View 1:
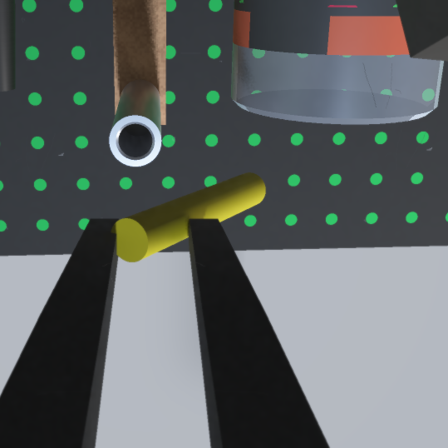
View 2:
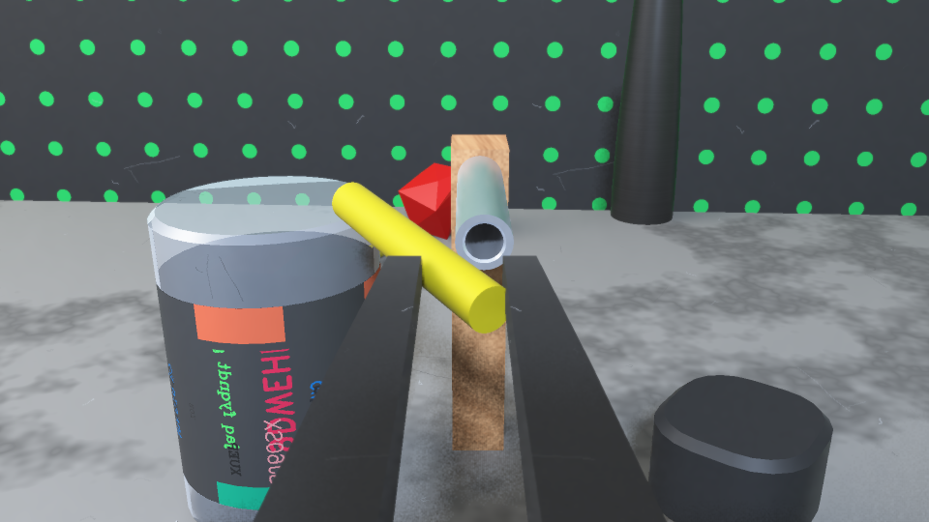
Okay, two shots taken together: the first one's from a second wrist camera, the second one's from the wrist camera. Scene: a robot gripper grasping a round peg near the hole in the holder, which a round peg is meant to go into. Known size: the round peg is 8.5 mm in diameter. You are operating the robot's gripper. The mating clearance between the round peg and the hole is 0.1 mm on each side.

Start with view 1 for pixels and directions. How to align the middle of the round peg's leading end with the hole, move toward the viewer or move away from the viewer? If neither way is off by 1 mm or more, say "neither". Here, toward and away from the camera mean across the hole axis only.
toward
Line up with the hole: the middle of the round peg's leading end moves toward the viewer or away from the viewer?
toward
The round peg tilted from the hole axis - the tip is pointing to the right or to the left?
right
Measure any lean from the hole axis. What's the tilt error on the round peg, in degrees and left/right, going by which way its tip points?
30° right
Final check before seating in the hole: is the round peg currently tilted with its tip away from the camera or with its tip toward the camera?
It is tilted with its tip 12° away from the camera.
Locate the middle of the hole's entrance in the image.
(135,141)
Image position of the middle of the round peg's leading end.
(250,189)
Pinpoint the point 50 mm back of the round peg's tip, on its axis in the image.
(145,233)
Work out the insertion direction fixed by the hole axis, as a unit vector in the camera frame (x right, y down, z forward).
[0.00, -0.35, 0.94]
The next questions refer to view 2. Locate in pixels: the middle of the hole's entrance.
(484,242)
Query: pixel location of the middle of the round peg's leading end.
(350,201)
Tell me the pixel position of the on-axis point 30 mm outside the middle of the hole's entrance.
(488,293)
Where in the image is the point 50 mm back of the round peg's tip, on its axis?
(472,295)
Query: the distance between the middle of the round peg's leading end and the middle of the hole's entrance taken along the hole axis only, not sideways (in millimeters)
5.0 mm
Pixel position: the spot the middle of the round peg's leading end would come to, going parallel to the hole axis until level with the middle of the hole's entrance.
(353,194)
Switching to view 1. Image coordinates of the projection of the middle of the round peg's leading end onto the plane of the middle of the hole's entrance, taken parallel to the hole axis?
(247,183)
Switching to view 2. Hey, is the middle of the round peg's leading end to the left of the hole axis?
yes
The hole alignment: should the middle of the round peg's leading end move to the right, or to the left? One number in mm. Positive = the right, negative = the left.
30.8
